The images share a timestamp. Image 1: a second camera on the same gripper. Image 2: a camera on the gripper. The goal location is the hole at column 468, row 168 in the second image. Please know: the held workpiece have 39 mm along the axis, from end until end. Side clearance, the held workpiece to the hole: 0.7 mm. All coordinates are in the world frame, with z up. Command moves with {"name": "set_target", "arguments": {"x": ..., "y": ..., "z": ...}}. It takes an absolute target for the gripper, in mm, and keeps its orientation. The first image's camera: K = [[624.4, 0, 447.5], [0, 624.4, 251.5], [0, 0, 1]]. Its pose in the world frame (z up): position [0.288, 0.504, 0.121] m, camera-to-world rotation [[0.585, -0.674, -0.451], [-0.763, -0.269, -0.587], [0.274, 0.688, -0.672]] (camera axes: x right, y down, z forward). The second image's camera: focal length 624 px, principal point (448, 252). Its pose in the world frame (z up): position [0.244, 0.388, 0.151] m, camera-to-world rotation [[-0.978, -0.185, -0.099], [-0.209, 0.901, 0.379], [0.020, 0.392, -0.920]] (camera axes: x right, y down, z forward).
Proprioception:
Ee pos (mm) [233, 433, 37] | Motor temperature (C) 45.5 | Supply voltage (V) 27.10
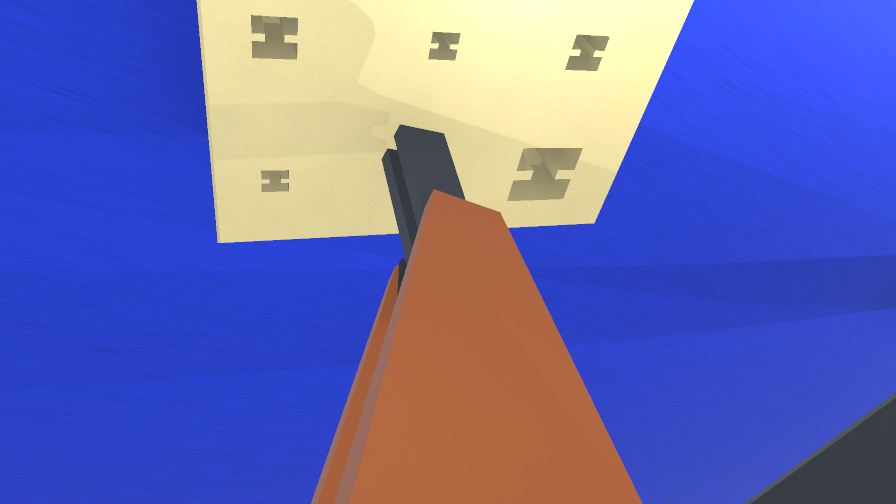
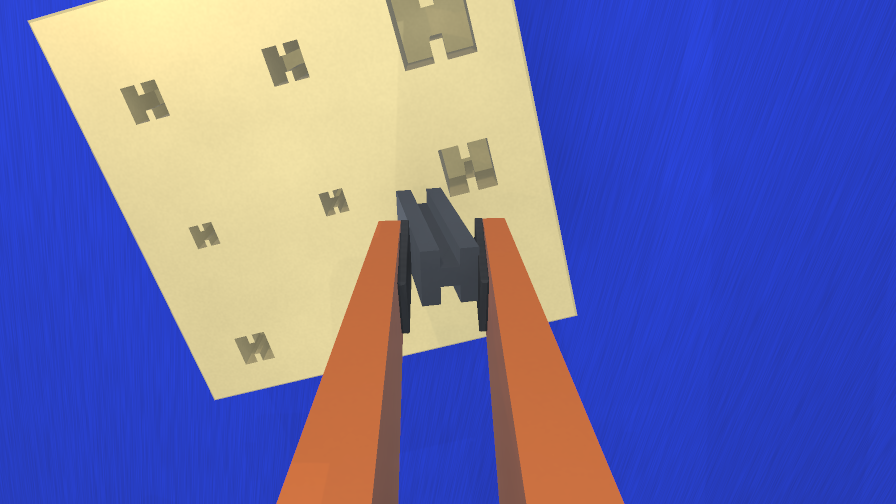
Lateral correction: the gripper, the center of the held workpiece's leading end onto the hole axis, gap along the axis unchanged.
{"name": "set_target", "arguments": {"x": 223, "y": 422, "z": 37}}
